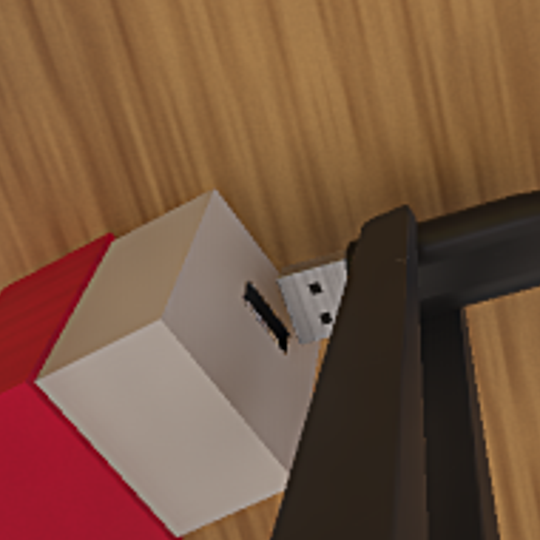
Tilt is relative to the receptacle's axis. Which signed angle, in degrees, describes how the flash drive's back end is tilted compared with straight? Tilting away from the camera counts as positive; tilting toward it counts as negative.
+5.7°
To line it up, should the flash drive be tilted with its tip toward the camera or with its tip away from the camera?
Tilt it 5.7° with its tip away from the camera.
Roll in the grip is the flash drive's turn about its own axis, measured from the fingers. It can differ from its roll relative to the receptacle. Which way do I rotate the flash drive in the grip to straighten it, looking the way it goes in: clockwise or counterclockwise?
counterclockwise
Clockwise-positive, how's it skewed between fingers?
+12.7°
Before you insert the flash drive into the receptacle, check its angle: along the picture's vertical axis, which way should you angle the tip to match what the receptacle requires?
Down
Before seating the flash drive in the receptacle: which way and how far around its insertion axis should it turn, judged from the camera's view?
counterclockwise 12.6°
